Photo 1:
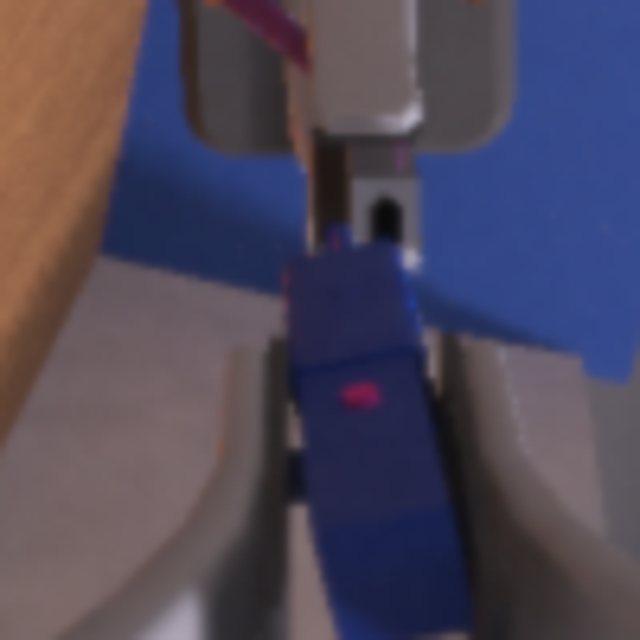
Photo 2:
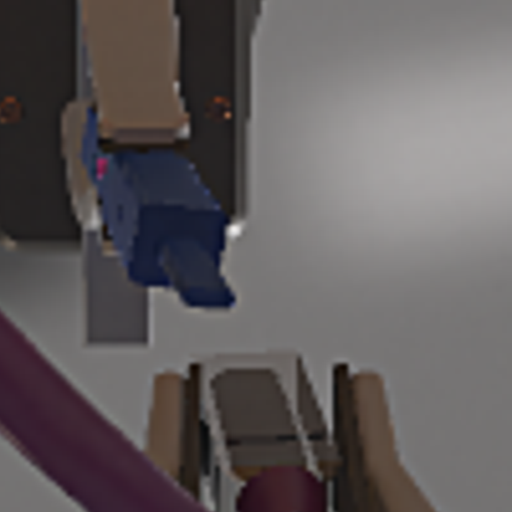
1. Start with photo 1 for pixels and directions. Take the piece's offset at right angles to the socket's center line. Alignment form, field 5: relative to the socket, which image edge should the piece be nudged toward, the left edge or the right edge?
Right edge

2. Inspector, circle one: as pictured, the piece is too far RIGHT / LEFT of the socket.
Left

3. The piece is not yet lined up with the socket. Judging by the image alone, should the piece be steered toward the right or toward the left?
Toward the right

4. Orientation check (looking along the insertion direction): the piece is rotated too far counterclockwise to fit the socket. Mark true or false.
True

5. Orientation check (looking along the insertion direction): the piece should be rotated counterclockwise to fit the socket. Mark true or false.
False

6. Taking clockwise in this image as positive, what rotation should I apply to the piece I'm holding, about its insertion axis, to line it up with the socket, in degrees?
+11°

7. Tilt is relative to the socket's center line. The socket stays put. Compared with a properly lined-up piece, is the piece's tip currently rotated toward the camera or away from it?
The tip is rotated 6° away from the camera.

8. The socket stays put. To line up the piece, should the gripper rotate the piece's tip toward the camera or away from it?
Rotate the tip 6° toward the camera.

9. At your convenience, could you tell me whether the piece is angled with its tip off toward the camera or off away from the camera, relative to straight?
Away

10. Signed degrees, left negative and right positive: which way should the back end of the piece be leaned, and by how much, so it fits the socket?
-2°

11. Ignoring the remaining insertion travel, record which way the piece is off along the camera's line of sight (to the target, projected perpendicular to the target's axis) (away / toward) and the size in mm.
Toward, 2.6 mm

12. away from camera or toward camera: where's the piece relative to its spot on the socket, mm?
toward camera, 2.6 mm

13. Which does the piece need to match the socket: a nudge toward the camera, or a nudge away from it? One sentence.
It needs a nudge away from the camera.

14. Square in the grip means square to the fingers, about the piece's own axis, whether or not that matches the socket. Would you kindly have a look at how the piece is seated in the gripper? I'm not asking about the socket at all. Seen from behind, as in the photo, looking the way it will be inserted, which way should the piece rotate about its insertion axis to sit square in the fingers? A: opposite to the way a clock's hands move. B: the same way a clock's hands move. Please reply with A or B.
B

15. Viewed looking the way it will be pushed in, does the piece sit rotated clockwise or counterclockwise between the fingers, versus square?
counterclockwise

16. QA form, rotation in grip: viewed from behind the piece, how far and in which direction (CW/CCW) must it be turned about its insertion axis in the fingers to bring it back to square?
11° CW
